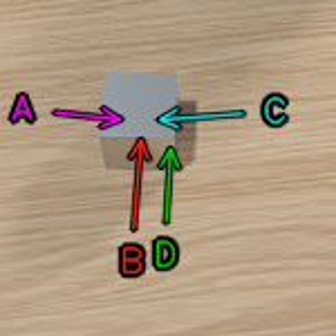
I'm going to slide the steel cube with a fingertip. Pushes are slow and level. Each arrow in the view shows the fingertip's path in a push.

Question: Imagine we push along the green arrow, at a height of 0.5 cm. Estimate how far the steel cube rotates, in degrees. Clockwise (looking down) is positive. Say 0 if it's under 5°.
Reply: -17
